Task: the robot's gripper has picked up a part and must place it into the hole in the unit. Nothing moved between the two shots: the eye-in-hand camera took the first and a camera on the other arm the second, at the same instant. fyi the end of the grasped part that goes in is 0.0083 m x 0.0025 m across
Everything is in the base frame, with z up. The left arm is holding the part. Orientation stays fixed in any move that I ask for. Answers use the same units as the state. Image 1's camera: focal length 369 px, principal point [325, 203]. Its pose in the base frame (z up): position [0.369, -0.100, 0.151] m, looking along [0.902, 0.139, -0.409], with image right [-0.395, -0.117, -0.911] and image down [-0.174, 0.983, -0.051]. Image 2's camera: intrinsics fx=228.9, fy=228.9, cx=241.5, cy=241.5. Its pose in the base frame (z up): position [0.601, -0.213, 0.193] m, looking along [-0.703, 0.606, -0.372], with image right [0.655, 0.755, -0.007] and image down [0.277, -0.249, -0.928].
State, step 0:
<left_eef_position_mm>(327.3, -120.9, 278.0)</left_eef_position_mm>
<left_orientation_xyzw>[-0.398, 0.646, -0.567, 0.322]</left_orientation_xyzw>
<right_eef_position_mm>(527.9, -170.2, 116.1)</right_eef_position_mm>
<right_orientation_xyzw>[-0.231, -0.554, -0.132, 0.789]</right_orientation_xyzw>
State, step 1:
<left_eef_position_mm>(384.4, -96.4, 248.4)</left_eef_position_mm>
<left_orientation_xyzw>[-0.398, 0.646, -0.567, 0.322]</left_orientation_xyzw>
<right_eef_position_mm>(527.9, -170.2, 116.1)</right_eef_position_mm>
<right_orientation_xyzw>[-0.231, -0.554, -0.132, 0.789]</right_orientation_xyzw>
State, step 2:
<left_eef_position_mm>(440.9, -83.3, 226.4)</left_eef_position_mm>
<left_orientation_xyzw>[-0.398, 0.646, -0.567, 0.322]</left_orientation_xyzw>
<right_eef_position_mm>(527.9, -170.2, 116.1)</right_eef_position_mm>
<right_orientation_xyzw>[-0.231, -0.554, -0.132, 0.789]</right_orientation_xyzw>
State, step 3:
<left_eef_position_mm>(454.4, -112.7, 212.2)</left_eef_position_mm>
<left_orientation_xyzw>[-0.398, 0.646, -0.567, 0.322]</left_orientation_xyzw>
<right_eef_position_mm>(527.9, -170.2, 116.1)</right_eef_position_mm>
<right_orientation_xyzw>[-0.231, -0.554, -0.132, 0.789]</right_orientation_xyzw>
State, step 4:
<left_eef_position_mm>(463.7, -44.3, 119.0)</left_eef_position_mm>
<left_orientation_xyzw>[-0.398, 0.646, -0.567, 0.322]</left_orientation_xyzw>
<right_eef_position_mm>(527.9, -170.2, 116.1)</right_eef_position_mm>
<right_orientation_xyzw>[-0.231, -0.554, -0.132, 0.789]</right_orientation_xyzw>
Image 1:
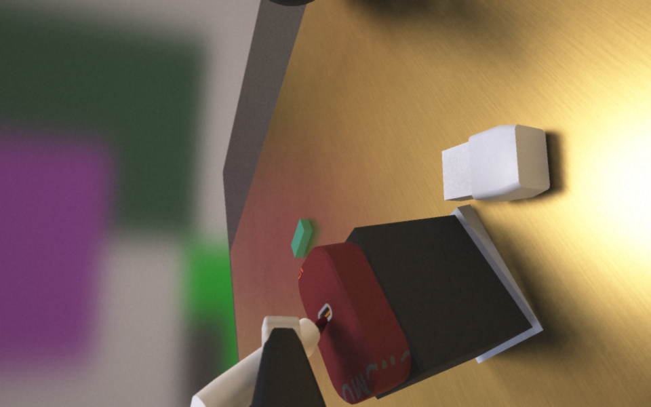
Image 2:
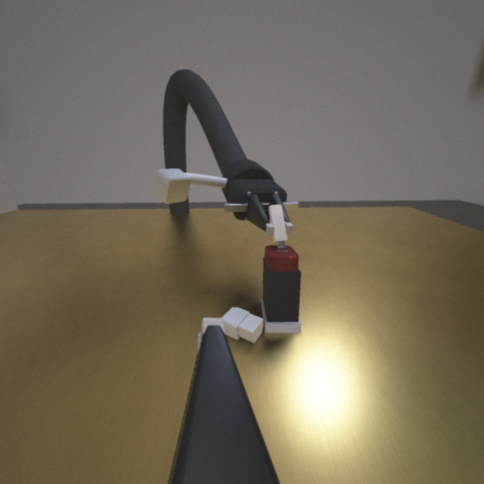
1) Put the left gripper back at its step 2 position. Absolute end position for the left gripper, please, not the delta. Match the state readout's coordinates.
(440.9, -83.3, 226.4)
